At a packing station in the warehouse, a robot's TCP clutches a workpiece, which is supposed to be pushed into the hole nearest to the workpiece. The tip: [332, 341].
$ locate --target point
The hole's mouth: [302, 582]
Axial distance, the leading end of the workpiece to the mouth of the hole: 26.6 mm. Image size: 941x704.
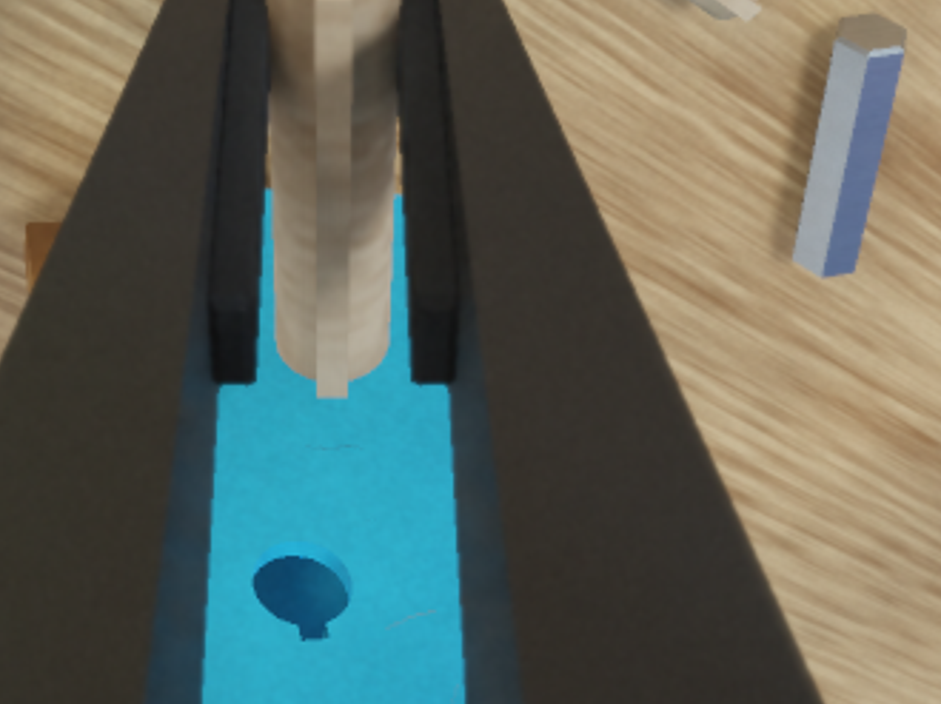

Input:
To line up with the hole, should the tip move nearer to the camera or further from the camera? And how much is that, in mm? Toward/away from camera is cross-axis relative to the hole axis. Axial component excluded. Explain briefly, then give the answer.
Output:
Tip at [332, 341], hole at [302, 582]
Gap along the axis ≈ 26.6 mm
Pushed straight in, it lands at [271, 598]
Its miss has a component of 23.4 px nearer to the camera
Scale that way ≈ 11.18 px/mm
Offset = 23.4 / 11.18 = 2.1 mm
Answer: 2.1 mm further
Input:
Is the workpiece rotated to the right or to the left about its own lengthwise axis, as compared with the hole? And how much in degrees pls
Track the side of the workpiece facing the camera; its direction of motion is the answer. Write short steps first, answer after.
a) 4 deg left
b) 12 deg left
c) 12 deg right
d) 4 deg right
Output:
Across its tip, its midline runs from [276, 341] to [388, 341]
Matched to the hole, that would run from [277, 350] to [387, 332]
So it's rolled about 12° to the left
Answer: b
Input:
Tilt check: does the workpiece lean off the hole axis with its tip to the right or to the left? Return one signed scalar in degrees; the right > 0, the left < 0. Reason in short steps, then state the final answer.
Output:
Tip at [332, 341]
20 mm back along its center line: [333, 111]
If it were straight, that would be at [389, 98]
The difference has a component of 51.2 px to the left
At about 17.3 px/mm, that's 51.2 / 17.3 = 3.0 mm
Its tail end leans asin(3.0 / 20) = 9° that way, so its tip points to the right
Answer: 9
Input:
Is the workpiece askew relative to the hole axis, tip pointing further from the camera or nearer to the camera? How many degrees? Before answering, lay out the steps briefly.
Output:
If it were straight, the workpiece would be seen about 46° from end-on
It's seen about 41° from end-on
Its tail end leans 46 - 41 = 5° nearer to the camera, so its tip points further from the camera
Answer: 5 deg further
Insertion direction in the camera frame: [-0.17, 0.81, 0.57]
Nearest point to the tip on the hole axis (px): [366, 326]
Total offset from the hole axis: 2.8 mm
